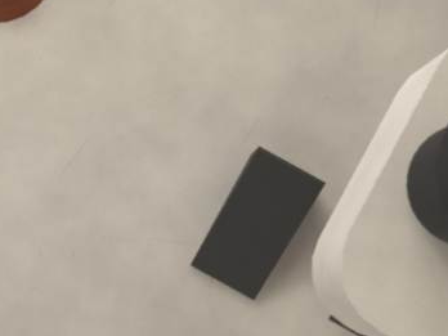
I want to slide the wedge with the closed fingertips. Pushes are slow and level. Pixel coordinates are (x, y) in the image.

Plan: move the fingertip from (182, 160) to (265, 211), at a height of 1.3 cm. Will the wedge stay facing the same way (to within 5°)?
Yes
